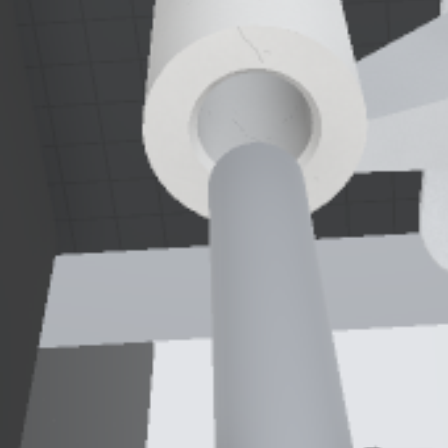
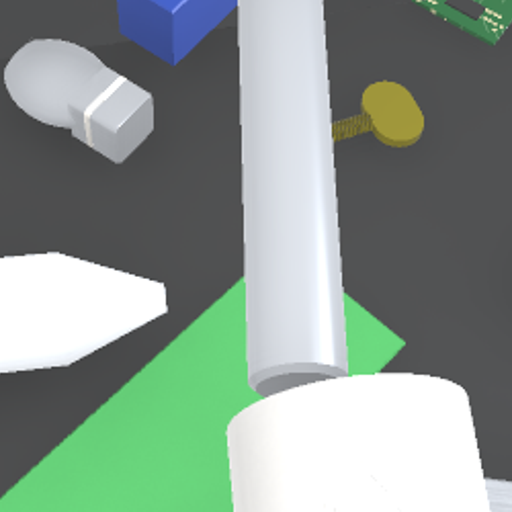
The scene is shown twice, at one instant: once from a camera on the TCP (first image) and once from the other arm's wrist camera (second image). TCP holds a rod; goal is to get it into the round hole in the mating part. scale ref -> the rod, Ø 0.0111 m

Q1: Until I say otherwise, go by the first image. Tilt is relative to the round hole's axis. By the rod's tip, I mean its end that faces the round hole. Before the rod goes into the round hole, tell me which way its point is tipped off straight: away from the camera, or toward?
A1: Away
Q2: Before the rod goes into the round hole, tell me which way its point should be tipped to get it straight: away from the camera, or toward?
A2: Toward
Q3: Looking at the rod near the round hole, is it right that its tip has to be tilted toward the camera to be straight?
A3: Yes
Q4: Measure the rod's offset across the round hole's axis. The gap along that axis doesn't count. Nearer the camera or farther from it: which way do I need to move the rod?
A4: Nearer the camera.
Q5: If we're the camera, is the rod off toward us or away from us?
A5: away from us
